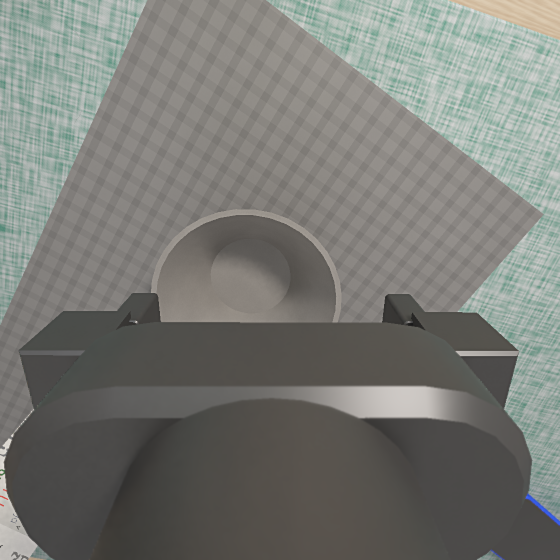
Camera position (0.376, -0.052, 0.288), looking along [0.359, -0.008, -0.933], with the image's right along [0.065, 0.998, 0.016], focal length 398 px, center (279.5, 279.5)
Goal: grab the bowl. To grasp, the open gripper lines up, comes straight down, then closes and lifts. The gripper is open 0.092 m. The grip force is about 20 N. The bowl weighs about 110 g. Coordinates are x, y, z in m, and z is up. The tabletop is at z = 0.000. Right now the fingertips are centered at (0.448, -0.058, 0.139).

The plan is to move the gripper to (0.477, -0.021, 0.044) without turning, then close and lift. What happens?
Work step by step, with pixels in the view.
Open fingertips: (261, 285) and (400, 286)
Their height above the table: 0.044 m
Way in: clear.
The fingers overlap it by 0.009 m from their tips.
Width at the pads: 0.010 m
Once gripped, the pads press on it about 20° from head-on.
Weight: about 110 g
Center of mass: (249, 286), 0.058 m horizontally from the middle of where it's gripped
That's more twist than the pads can resist.
Answer: It swings in the fingers, since they grip too far from its center of mass.

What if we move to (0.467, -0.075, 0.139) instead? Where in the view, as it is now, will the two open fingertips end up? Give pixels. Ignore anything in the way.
(129, 356) and (342, 356)

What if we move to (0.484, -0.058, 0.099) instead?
(191, 340) and (361, 341)
